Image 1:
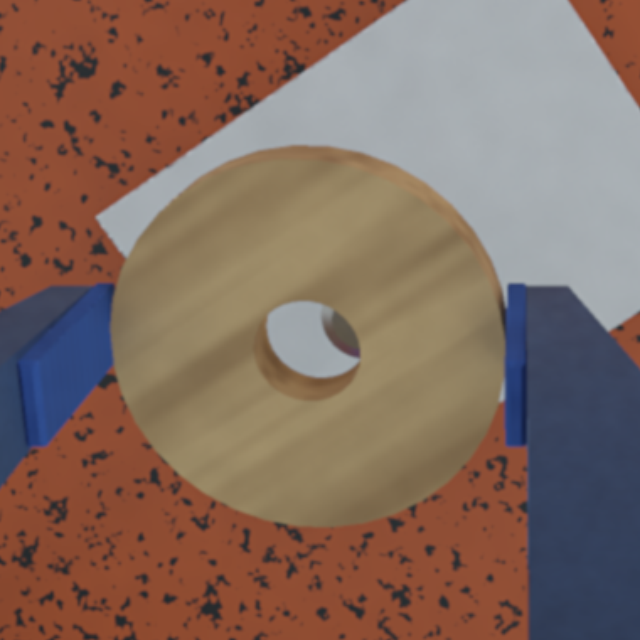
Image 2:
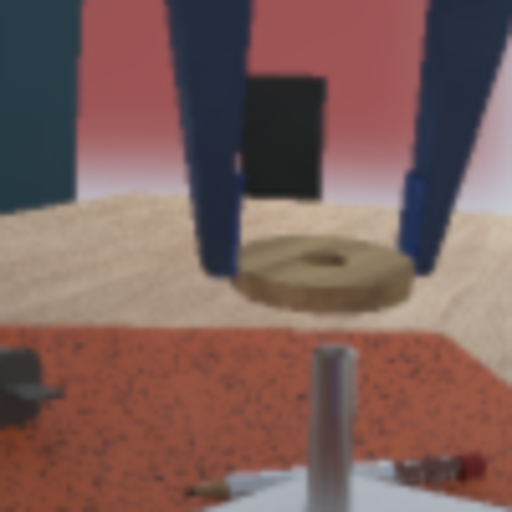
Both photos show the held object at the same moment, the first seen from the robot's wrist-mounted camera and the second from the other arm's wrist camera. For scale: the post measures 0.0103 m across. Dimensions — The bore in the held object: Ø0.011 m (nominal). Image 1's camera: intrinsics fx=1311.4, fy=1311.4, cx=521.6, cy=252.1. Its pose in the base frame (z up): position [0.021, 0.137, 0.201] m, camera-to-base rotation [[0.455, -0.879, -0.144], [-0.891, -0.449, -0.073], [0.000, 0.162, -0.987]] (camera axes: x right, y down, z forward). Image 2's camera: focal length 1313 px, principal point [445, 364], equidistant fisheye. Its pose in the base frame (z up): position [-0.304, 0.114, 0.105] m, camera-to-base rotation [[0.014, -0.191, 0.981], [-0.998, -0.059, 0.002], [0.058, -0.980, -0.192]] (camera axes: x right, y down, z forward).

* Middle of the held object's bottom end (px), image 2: [321, 285]
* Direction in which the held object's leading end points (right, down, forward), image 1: [0.04, -0.32, 0.95]
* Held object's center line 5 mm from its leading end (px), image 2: [322, 264]
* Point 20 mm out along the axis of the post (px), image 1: [339, 360]
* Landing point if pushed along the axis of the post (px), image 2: [318, 344]
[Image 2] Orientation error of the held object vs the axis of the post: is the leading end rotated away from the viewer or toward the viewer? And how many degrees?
9° away
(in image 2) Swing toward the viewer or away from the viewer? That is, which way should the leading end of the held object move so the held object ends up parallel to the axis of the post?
Toward
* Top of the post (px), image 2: [334, 345]
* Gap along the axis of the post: 13.4 mm
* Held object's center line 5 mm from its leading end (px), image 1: [309, 347]
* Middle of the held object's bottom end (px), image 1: [318, 329]
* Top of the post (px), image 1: [363, 319]
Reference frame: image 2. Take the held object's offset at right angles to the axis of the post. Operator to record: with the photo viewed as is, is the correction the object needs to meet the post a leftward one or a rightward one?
Rightward
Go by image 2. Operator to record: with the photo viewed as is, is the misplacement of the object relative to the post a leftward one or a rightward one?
Leftward
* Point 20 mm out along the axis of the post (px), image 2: [338, 256]
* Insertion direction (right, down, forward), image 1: [0.00, -0.16, 0.99]
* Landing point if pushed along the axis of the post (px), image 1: [336, 304]
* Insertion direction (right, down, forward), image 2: [-0.06, 0.98, 0.19]
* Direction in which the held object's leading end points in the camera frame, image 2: [-0.09, 0.93, 0.35]
